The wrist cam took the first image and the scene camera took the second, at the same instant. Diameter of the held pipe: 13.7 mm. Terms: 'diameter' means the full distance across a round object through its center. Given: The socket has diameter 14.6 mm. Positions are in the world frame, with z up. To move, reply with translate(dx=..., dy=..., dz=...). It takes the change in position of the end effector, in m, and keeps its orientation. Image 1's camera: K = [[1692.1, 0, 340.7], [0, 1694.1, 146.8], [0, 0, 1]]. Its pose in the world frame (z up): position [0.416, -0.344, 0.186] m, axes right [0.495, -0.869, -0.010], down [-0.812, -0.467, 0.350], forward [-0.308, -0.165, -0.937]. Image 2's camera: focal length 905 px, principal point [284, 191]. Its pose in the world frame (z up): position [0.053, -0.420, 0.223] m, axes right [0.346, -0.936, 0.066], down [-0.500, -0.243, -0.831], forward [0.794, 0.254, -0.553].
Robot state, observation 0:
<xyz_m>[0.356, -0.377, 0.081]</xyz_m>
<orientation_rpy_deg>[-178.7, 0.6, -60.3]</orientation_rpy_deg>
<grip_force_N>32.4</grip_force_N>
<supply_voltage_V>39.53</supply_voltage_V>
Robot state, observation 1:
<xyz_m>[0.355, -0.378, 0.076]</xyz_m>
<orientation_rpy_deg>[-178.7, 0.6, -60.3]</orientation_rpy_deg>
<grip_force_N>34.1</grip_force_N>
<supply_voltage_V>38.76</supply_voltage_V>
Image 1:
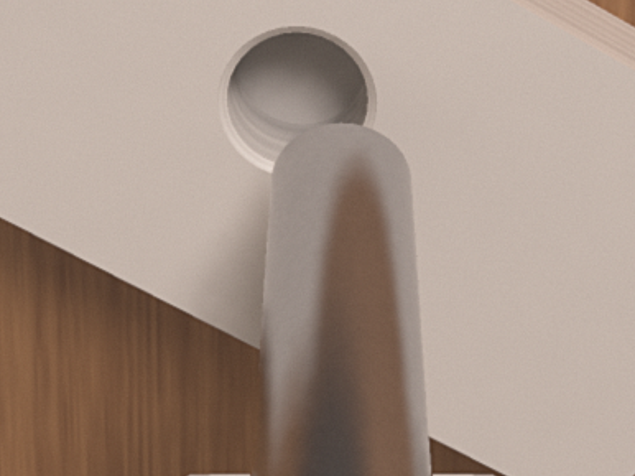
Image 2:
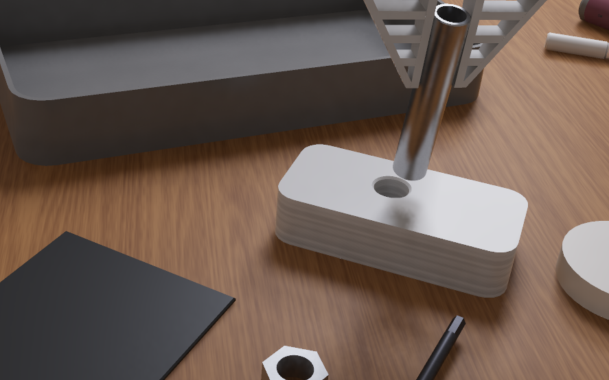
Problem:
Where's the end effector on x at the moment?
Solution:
0.355
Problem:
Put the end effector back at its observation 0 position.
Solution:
translate(dx=0.001, dy=0.001, dz=0.005)
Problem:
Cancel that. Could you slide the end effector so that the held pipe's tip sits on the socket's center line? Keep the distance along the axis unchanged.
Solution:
translate(dx=0.002, dy=0.006, dz=0.000)
